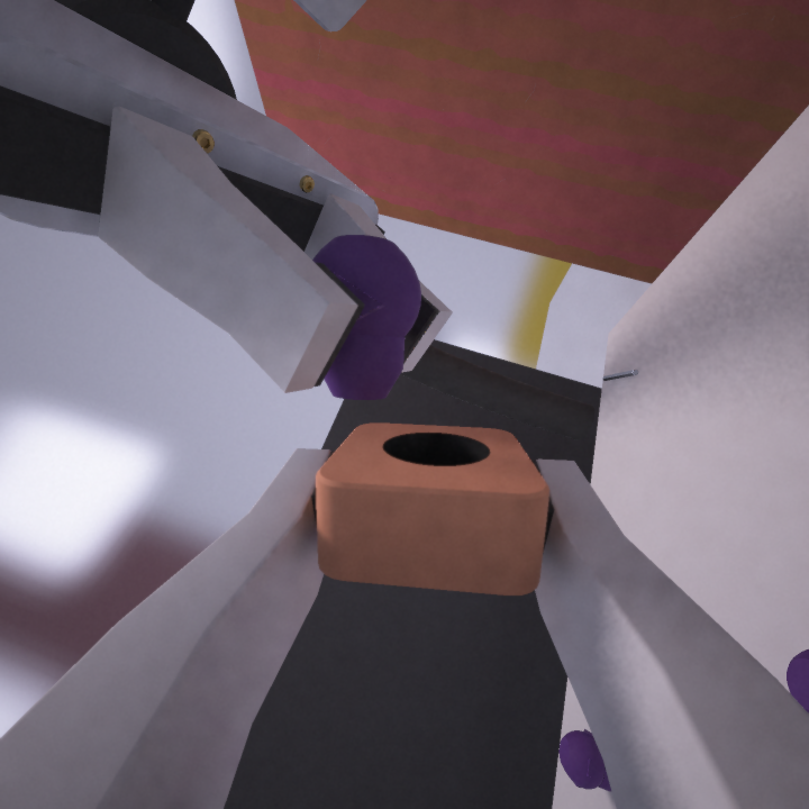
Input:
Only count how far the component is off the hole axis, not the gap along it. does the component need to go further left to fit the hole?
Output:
no
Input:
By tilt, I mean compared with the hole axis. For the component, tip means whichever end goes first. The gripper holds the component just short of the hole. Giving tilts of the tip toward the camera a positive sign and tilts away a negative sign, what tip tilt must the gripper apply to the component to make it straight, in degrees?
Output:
-2°
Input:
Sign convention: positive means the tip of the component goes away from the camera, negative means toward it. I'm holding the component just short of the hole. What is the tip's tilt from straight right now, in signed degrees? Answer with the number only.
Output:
-2
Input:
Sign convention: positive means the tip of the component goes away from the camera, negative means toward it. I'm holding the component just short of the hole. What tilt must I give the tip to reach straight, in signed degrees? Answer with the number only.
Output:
2
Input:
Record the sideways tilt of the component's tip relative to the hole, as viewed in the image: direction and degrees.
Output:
Left, 2°
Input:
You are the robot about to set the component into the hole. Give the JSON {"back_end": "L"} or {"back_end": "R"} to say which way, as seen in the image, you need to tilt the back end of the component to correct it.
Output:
{"back_end": "L"}
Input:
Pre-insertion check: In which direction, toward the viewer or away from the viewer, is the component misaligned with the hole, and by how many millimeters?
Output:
Away from the viewer, 22 mm
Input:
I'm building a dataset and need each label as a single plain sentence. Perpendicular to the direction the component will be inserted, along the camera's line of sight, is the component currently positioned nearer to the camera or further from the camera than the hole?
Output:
It is positioned further from the camera.
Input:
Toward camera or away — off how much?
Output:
22 mm away from the camera.
